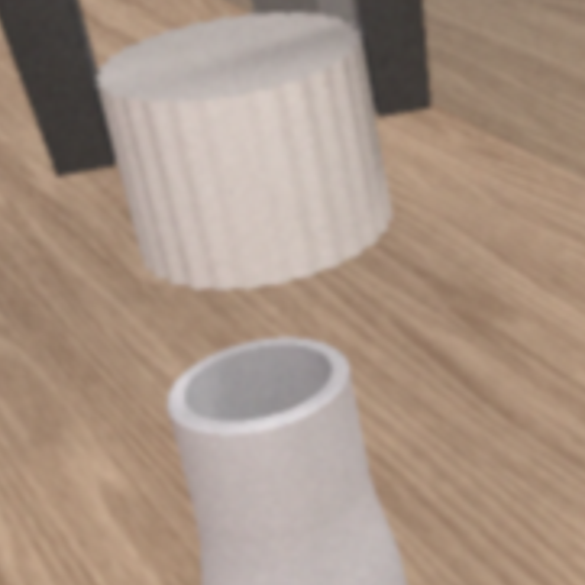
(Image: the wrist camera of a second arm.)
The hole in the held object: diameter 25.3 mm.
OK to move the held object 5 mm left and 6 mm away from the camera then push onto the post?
Yes. It's already straight, so go ahead.
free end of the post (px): (258, 381)
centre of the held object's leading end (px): (268, 231)
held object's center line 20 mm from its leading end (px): (236, 80)
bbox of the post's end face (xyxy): [170, 338, 344, 428]
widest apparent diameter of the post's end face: 177 px
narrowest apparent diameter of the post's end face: 83 px
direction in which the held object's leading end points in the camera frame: [0.08, 0.89, 0.44]
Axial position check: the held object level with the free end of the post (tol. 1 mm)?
no
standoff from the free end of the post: 24 mm
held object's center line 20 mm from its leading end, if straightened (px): (237, 80)
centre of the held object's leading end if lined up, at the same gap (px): (222, 220)
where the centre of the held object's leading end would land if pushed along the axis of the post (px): (303, 394)
